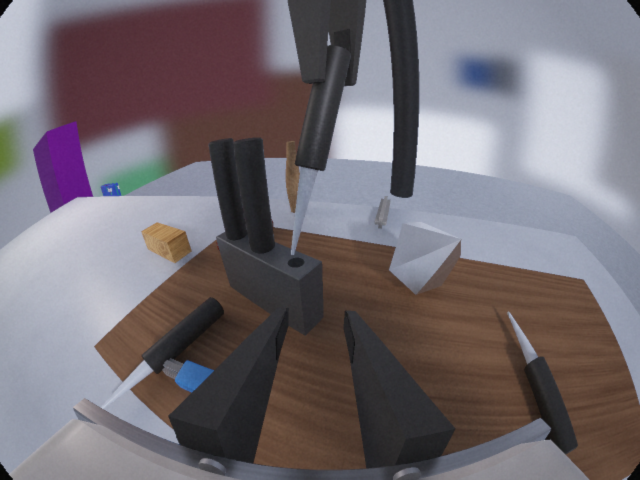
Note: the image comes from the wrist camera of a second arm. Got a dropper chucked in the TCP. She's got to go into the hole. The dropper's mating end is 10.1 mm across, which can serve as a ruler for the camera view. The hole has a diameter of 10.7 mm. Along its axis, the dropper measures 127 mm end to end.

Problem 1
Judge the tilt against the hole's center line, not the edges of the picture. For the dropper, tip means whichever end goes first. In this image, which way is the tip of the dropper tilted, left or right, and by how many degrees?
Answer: Left, 16 degrees
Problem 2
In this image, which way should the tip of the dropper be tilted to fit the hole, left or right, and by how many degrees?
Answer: Right, 16 degrees
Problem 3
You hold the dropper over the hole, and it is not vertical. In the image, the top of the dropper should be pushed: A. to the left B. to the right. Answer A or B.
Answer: A
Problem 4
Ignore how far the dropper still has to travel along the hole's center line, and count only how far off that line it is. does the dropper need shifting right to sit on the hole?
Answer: yes
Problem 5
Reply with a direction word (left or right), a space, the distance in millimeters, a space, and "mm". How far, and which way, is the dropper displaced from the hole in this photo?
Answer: left 1.7 mm
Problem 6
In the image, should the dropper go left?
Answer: No
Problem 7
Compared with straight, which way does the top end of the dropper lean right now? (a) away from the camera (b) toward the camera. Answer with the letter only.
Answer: a
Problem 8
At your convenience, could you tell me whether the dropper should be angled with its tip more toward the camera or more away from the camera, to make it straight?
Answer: Away
